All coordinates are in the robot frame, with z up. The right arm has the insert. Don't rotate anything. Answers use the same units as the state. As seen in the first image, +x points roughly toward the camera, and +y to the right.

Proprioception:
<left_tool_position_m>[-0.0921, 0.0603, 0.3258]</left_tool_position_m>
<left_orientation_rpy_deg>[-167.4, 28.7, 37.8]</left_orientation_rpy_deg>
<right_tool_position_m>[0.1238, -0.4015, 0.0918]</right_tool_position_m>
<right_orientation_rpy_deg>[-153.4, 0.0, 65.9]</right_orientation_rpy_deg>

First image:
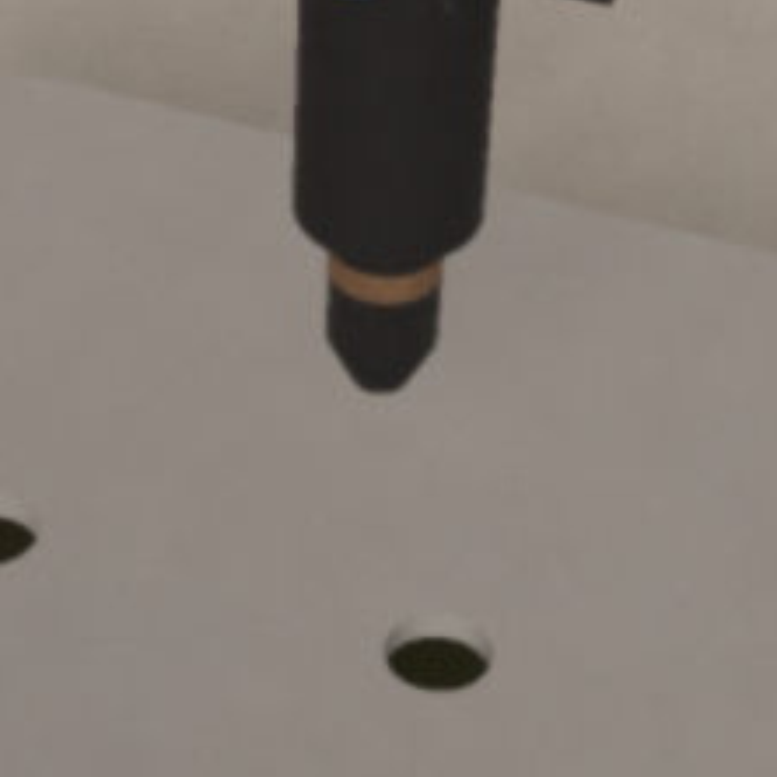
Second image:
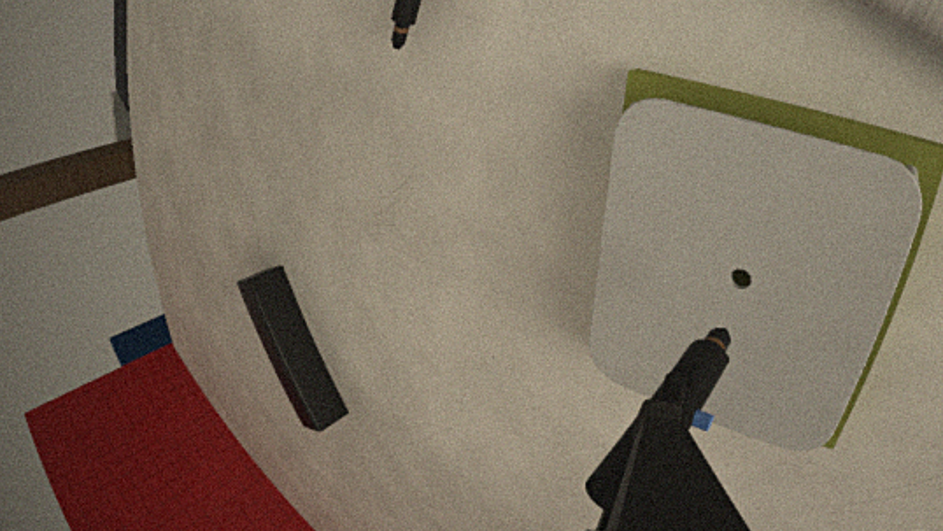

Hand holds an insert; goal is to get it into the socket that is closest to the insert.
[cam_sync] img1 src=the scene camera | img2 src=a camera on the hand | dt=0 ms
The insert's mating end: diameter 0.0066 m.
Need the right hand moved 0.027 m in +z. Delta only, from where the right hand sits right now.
[0.0000, 0.0000, 0.0270]
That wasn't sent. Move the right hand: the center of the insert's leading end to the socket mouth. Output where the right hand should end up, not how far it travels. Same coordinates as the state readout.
[0.1218, -0.3969, 0.0674]
